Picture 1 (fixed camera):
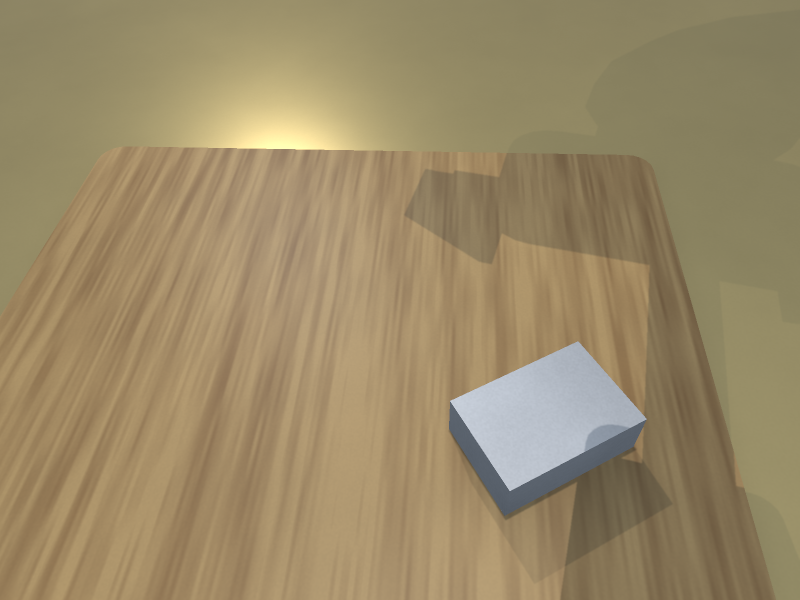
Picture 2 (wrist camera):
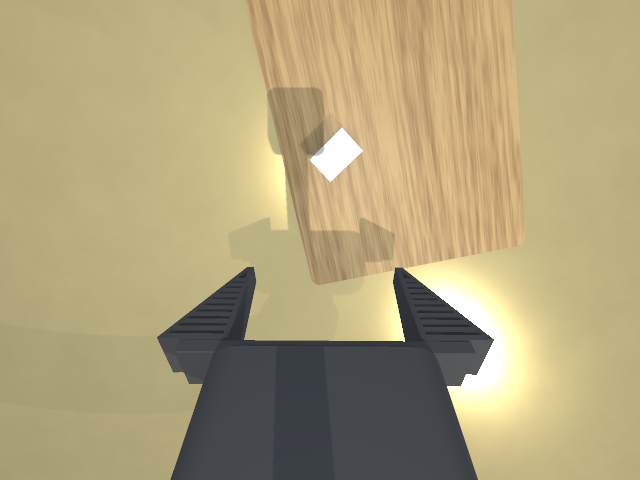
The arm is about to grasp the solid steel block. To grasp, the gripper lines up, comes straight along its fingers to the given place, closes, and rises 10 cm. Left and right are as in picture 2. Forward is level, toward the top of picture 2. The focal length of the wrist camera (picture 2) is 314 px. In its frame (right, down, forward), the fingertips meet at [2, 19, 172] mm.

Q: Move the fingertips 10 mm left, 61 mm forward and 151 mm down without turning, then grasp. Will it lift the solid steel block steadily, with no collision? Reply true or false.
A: false
